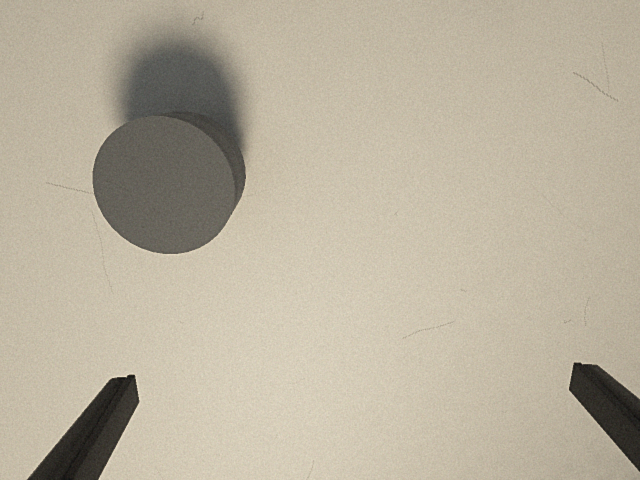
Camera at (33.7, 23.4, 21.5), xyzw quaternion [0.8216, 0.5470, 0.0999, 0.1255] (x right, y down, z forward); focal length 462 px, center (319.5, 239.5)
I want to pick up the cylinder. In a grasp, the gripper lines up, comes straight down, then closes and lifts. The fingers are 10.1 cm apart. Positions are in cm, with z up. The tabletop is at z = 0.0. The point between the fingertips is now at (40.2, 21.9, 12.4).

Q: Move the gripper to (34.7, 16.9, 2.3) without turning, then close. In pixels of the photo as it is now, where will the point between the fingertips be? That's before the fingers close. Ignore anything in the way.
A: (172, 170)

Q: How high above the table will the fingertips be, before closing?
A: 2.3 cm

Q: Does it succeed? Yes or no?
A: Yes

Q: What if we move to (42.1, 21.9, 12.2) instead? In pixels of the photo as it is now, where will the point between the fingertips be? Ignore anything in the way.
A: (383, 439)

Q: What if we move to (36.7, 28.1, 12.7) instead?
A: (596, 137)

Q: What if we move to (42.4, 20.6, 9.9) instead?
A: (334, 403)
